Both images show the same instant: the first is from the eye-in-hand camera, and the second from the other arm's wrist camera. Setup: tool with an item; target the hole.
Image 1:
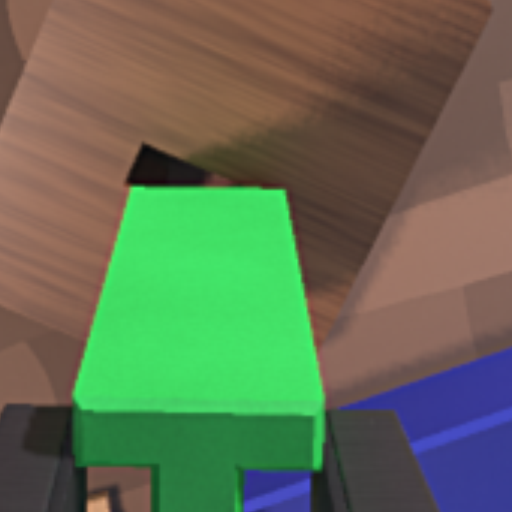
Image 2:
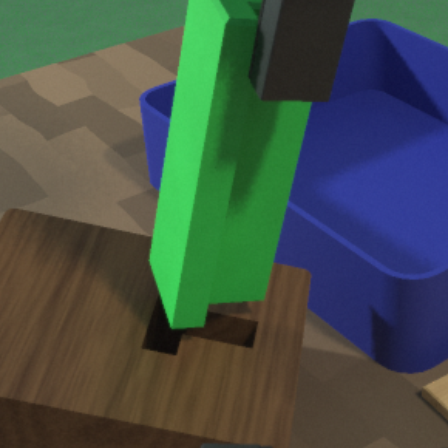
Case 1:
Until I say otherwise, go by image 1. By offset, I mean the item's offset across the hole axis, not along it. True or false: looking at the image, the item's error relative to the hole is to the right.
True
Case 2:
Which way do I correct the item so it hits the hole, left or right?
left
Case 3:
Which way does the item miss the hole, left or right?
right
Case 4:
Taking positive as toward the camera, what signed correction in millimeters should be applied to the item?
+2 mm
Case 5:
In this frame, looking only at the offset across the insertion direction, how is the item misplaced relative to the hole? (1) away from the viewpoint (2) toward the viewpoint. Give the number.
1
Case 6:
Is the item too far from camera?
Yes
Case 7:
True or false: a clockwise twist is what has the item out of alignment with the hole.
False
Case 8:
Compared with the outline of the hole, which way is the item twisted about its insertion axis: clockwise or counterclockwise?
It's twisted counterclockwise.
